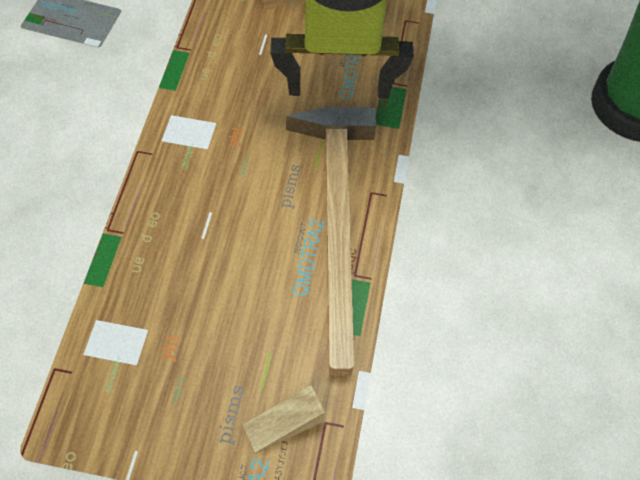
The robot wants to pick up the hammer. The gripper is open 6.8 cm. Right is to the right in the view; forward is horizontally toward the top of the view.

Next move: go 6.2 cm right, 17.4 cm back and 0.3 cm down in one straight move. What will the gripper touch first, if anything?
Nothing
